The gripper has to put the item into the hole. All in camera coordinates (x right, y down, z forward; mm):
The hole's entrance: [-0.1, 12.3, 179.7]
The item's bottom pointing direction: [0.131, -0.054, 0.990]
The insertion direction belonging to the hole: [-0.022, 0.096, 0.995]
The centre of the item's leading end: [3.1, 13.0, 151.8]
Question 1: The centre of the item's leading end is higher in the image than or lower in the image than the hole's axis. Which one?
lower
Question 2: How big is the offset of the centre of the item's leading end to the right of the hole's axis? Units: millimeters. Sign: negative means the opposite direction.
2.6
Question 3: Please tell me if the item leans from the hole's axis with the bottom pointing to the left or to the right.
right
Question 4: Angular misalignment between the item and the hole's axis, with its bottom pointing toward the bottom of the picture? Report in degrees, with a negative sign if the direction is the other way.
-9
